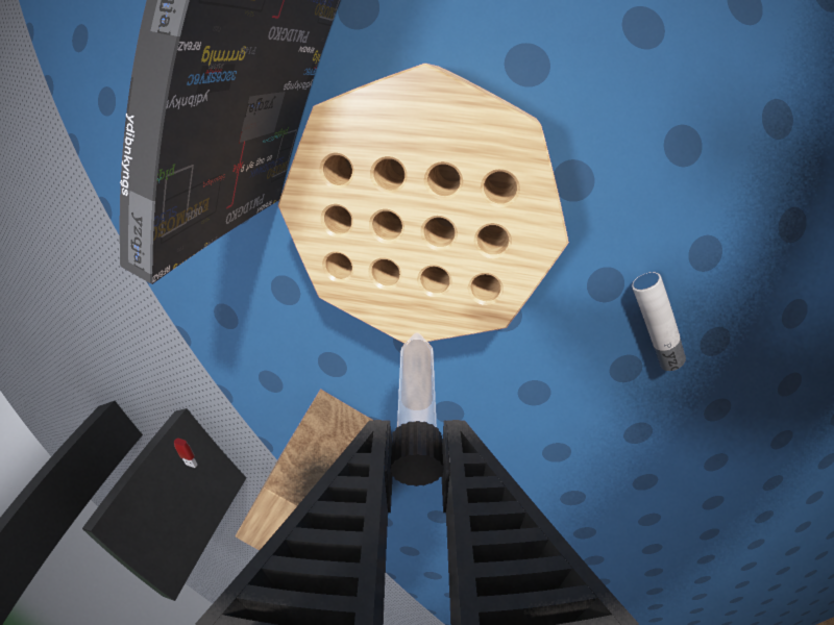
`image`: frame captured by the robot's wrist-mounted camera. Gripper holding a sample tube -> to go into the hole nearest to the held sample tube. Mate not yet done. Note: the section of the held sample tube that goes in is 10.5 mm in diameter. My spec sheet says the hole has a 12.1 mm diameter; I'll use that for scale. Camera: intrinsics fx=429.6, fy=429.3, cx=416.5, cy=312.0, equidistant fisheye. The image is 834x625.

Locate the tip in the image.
(416, 335)

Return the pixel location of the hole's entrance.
(434, 281)

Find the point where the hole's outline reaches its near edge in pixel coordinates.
(439, 268)

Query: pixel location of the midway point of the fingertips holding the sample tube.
(416, 444)

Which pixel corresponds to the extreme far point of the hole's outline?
(429, 293)

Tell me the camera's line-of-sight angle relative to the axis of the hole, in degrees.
28°

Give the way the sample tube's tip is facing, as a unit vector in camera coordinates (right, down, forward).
[0.00, -0.53, 0.85]

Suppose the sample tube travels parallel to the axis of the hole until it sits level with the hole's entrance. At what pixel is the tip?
(432, 293)

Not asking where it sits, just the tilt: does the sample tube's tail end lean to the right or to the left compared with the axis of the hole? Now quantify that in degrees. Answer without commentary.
right, 12°

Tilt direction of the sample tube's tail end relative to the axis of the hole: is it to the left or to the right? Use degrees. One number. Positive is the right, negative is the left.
+12

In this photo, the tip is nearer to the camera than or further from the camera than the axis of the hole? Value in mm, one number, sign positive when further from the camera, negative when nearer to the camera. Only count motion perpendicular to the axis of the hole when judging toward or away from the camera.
+6

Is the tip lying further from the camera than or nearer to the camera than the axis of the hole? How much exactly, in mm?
further, 6 mm
